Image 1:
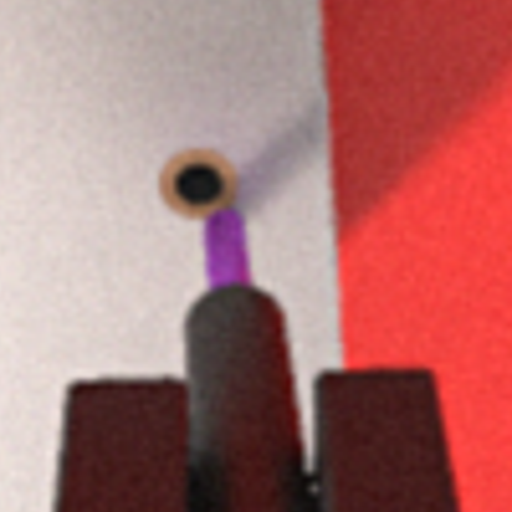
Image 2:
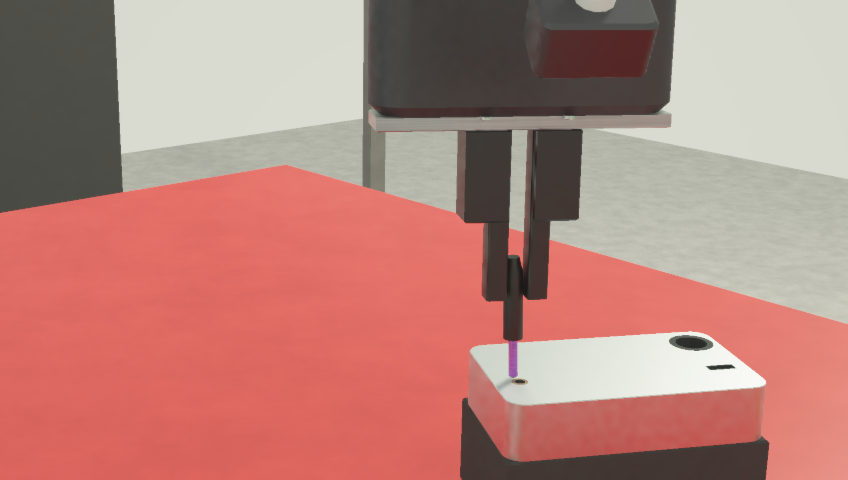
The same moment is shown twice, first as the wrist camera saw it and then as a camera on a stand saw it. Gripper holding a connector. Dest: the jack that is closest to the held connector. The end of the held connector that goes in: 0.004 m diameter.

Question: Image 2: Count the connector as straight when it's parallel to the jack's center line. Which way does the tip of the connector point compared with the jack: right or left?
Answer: Right
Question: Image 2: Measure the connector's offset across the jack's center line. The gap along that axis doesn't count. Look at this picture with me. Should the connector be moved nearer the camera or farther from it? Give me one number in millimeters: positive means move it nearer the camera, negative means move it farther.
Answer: +3 mm
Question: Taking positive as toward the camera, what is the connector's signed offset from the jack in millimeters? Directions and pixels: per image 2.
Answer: -3 mm
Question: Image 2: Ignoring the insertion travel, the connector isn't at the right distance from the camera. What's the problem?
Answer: It's too far from the camera.
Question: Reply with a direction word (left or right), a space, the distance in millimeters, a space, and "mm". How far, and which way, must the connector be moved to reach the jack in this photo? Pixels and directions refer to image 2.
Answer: right 3 mm
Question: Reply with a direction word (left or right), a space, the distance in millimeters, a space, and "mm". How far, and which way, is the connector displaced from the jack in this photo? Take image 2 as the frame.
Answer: left 3 mm
